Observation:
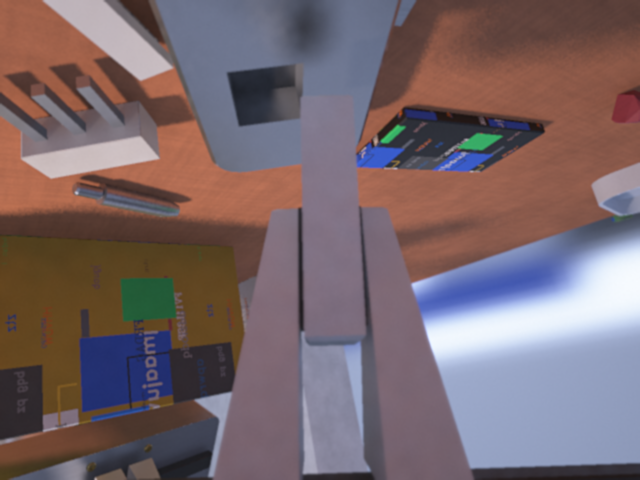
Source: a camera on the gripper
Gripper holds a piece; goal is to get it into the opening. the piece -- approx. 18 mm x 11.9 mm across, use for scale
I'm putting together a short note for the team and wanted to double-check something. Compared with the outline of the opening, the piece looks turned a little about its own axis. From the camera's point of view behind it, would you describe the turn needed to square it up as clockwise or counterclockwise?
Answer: Clockwise

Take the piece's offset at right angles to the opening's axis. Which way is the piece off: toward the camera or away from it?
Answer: Toward the camera, 6.2 mm.

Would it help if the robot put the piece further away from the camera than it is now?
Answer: Yes

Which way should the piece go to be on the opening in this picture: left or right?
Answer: left

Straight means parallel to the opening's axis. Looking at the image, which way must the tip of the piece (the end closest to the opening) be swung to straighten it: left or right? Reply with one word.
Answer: left

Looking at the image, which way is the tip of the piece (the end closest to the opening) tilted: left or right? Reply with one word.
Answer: right

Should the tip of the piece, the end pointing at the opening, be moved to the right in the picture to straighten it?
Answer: No
